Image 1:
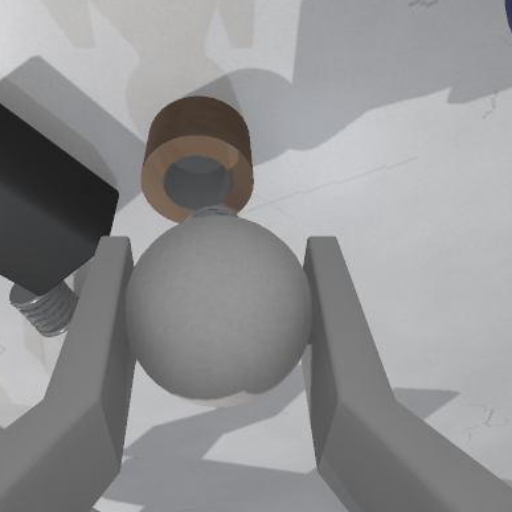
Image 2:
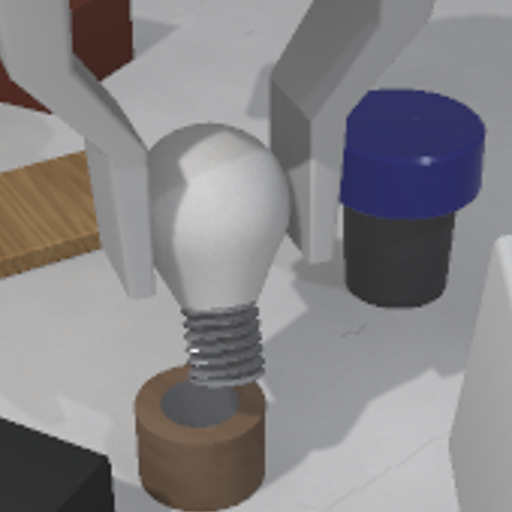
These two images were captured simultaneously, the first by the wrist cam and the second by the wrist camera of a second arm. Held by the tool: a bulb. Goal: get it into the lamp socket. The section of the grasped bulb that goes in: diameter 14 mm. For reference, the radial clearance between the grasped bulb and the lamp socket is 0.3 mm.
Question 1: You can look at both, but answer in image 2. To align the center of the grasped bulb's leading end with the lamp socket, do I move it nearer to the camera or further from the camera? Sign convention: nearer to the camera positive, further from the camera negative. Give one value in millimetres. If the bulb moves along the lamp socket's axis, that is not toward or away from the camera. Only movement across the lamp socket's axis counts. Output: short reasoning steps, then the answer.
Image 2: leading end at (227, 377), lamp socket at (200, 402)
Image 1: leading end at (212, 235), lamp socket at (197, 184)
Let g be the gap along the axis, d the offset away from image 2's camera, and s the offset to the right in image 2
s ≈ 5.0 mm
In image 2 it looks 4.3 mm out along the axis: 0.79 g + 0.62 d - 0.01 s = 4.3
In image 1 it looks 10.5 mm out along the axis: 0.6 g - 0.78 d + 0.19 s = 10.5
Solving: g = 9.4 mm, d = -5.0 mm
=> -5.0

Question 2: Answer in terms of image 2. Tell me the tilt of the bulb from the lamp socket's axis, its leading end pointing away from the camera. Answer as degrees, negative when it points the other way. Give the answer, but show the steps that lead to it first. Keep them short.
If it were straight, the bulb would be seen about 53° from end-on
It's seen about 75° from end-on
Its tail end leans 75 - 53 = 22° further from the camera, so its leading end points nearer to the camera
=> -22

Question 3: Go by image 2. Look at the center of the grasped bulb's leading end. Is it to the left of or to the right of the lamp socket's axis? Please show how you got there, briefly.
Leading end at (227, 377), lamp socket at (200, 402)
Gap along the axis ≈ 9.4 mm
Pushed straight in, it lands at (228, 419)
Its miss has a component of 27.6 px to the right
Scale that way ≈ 5.52 px/mm
Offset = 27.6 / 5.52 = 5.0 mm
=> Right

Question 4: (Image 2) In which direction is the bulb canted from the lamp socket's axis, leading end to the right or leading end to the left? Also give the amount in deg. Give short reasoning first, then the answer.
Leading end at (227, 377)
30 mm back along its center line: (209, 209)
If it were straight, that would be at (224, 230)
The difference has a component of 13.8 px to the left
At about 5.97 px/mm, that's 13.8 / 5.97 = 2.3 mm
Its tail end leans asin(2.3 / 30) = 4° that way, so its leading end points to the right
=> Right, 4°
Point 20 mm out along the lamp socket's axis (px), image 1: (194, 249)
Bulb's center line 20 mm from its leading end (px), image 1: (215, 277)
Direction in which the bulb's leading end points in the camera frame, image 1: [-0.04, -0.33, 0.94]
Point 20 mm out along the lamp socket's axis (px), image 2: (197, 312)
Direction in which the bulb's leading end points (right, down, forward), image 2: [0.11, 0.98, 0.14]
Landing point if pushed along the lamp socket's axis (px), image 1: (212, 207)

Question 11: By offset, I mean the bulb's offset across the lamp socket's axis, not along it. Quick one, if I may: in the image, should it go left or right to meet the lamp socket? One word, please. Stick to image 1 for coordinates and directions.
left

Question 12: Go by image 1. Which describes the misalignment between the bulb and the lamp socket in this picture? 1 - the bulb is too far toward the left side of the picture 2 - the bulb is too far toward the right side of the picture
2

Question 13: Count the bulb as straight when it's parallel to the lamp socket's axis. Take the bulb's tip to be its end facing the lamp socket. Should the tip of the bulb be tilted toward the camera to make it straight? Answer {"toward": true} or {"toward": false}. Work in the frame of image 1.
{"toward": true}

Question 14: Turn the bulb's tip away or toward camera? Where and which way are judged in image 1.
toward
